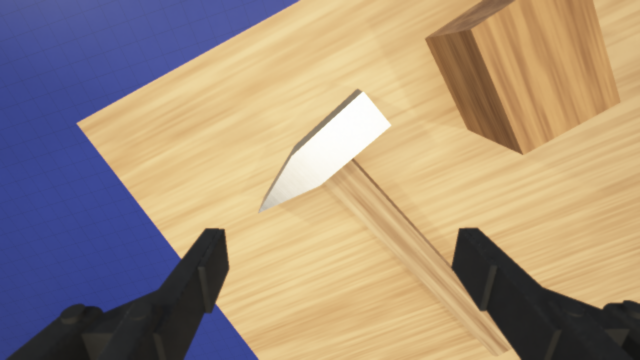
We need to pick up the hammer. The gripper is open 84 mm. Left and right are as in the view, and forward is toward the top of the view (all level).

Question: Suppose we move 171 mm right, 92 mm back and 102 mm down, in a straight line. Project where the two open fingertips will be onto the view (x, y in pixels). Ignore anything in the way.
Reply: (490, 271) and (594, 270)

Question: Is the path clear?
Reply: Yes.

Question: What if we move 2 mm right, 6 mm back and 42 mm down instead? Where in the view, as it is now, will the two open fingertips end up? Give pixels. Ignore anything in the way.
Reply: (256, 211) and (421, 211)

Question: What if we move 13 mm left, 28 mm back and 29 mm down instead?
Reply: (222, 263) and (393, 262)
